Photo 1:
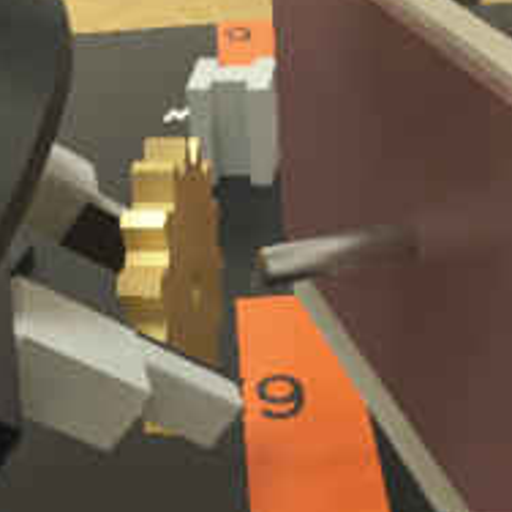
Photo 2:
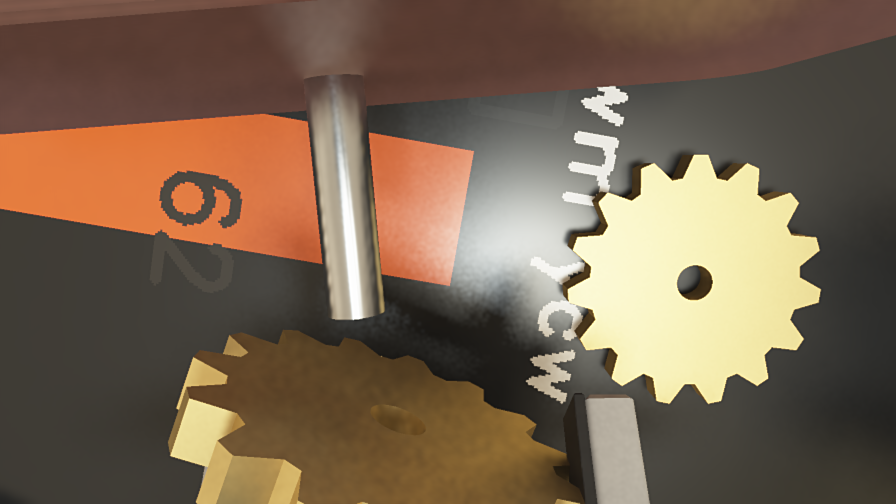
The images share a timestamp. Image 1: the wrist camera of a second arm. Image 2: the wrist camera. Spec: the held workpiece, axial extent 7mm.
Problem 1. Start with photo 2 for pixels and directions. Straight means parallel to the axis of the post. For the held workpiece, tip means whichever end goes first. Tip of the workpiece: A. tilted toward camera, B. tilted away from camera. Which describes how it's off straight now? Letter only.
A
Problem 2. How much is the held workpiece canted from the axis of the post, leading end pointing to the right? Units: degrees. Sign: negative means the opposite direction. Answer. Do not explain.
25
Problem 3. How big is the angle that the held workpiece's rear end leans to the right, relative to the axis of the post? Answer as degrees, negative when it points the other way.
-25
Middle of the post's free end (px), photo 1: (263, 268)
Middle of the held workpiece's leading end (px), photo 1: (195, 287)
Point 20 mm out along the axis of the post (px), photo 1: (163, 289)
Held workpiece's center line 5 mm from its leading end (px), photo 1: (169, 287)
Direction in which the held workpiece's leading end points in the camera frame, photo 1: [0.99, 0.00, -0.16]
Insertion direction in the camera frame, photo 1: [0.95, -0.20, 0.22]
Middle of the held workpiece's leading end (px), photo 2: (398, 419)
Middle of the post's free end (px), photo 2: (356, 312)
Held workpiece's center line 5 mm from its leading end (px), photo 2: (385, 452)
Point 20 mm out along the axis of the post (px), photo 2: (370, 454)
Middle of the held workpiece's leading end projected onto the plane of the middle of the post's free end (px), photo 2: (388, 313)
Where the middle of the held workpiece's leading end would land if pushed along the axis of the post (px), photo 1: (270, 271)
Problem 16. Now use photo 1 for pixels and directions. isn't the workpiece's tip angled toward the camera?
yes
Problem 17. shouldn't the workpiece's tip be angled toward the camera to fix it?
no
